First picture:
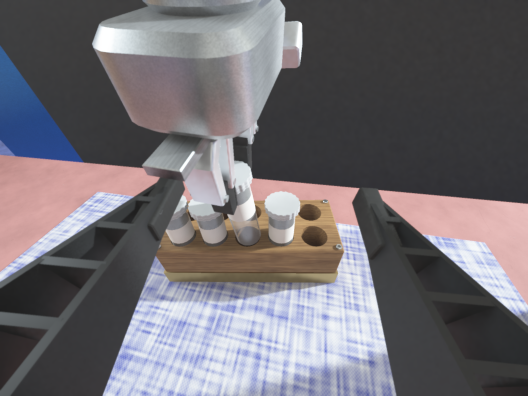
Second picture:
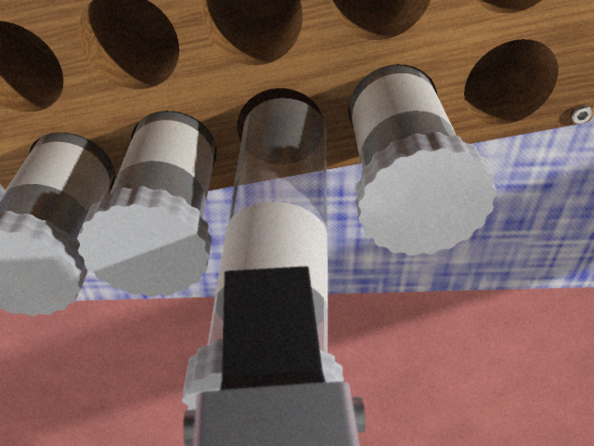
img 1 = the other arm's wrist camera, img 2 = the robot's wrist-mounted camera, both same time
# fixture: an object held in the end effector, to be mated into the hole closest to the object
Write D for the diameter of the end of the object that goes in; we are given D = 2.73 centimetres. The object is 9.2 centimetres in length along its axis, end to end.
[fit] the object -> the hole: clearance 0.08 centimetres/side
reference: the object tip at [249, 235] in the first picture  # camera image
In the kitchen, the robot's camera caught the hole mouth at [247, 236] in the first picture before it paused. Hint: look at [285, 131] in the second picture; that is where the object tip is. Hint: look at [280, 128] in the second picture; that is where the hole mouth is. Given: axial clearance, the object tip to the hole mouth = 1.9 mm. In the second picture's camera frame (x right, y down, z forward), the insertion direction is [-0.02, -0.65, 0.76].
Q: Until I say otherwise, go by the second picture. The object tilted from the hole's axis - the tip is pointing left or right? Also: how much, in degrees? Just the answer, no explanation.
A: Right, 3.3°

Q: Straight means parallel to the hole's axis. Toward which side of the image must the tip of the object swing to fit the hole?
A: Left

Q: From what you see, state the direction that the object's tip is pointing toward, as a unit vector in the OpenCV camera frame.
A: [0.04, -0.75, 0.67]

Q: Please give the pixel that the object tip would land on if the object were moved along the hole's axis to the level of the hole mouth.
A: [285, 128]

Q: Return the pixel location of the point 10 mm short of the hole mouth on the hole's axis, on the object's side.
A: [280, 144]

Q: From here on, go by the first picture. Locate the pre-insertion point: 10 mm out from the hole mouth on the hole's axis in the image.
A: [247, 230]

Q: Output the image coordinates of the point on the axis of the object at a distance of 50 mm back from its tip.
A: [240, 207]

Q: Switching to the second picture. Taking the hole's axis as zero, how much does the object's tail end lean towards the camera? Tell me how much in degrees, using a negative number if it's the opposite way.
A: -7.4

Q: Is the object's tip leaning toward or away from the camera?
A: It's leaning toward the camera.

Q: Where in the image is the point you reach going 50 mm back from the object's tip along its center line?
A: [275, 250]

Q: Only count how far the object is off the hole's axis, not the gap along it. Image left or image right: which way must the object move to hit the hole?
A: Image left

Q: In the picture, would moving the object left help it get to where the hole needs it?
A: Yes

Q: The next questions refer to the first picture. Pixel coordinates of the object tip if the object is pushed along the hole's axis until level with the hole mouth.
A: [249, 236]

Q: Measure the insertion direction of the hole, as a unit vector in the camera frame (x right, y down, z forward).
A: [0.04, 0.73, 0.68]

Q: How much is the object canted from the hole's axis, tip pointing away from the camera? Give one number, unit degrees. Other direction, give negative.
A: 5.7
